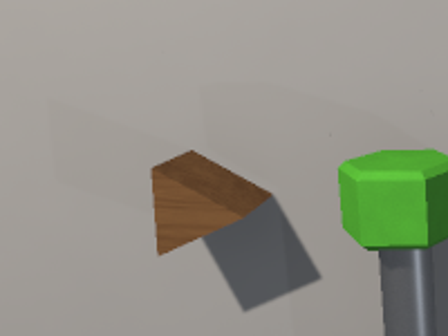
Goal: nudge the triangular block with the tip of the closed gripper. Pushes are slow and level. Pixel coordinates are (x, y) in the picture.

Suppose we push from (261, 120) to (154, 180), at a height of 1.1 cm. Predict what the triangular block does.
It slides, and turns counterclockwise by about 50° (seen from above).
